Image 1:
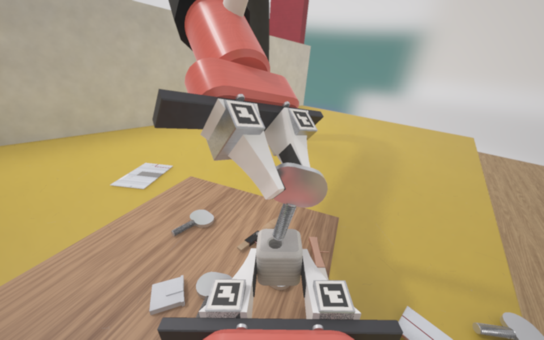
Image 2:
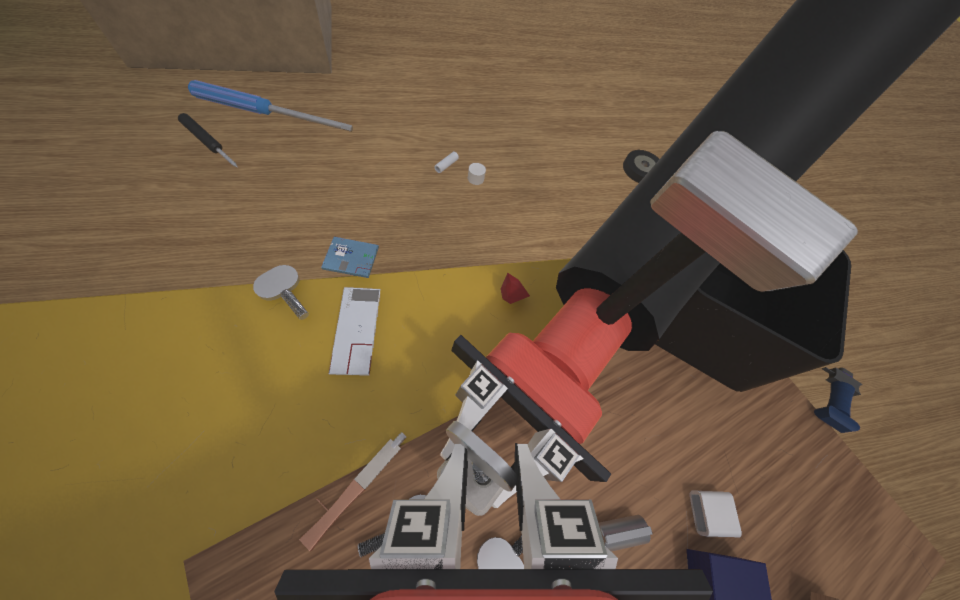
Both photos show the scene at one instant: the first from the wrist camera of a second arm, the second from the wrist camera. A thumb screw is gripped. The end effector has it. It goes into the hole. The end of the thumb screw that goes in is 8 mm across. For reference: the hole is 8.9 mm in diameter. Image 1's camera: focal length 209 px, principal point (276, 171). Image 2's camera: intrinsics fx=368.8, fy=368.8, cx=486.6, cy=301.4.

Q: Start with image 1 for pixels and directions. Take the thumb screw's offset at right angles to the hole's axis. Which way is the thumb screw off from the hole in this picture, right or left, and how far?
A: Right, 1.7 mm
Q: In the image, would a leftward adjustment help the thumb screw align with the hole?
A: Yes
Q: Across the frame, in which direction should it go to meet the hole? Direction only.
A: left
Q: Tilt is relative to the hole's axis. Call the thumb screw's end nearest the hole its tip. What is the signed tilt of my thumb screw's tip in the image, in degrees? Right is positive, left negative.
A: -15°
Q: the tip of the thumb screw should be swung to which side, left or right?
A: right
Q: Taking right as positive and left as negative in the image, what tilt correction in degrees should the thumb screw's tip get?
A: 15°
